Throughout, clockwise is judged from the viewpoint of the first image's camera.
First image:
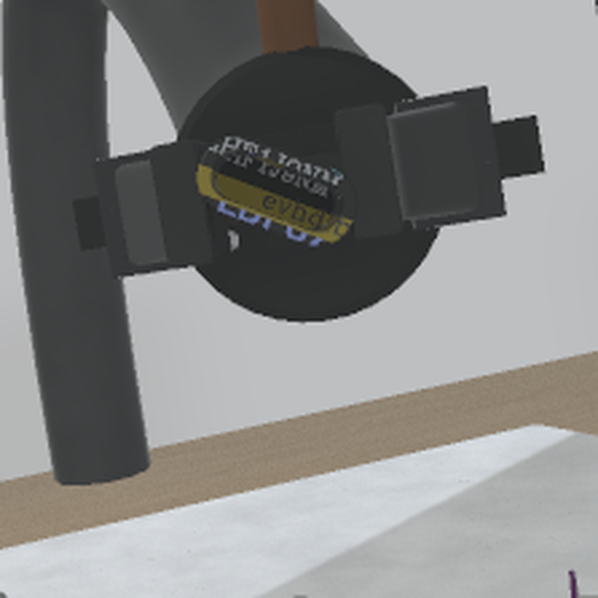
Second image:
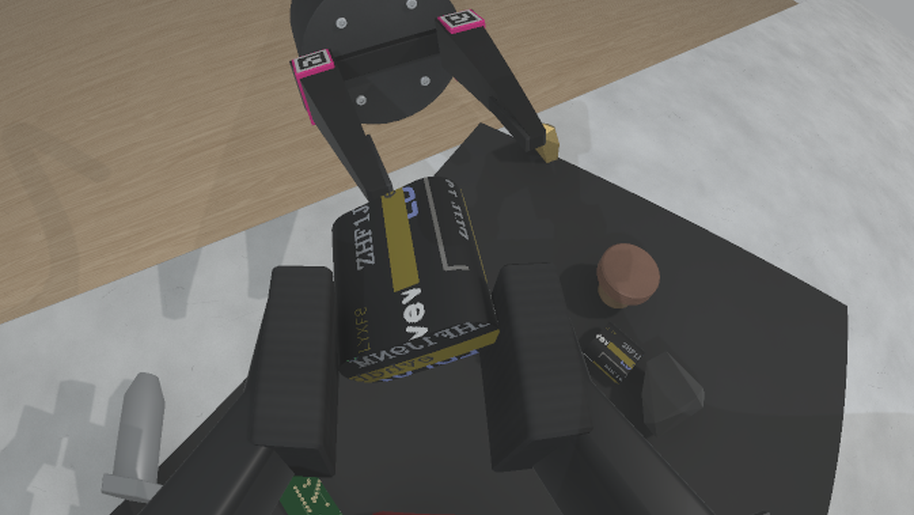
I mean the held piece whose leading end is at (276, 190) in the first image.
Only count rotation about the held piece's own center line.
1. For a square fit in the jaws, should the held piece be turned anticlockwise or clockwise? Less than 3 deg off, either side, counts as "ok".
anticlockwise
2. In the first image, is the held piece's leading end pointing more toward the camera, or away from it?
toward
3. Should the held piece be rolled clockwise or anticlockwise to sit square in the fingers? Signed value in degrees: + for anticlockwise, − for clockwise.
+31
